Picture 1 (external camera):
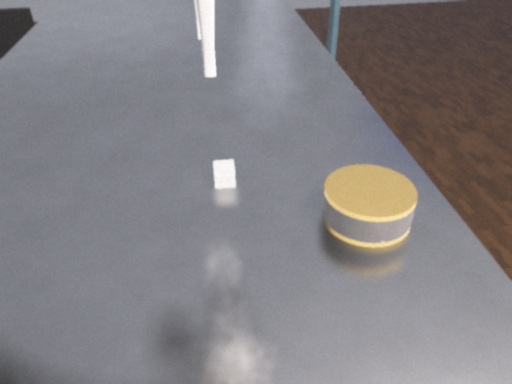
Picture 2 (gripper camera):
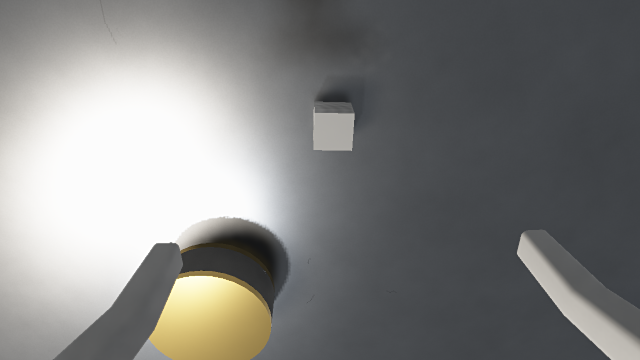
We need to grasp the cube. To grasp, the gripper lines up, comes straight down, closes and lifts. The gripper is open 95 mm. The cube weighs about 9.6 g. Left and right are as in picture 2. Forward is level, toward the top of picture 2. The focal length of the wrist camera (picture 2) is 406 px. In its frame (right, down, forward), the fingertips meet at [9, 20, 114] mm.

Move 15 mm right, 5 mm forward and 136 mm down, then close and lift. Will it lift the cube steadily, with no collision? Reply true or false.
false

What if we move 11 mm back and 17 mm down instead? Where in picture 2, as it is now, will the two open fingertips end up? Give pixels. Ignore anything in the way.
[200, 249] and [488, 239]

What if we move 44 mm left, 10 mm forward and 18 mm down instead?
[44, 195] and [357, 185]

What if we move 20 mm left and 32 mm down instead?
[147, 200] and [419, 191]

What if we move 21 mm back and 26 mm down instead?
[210, 259] and [473, 250]
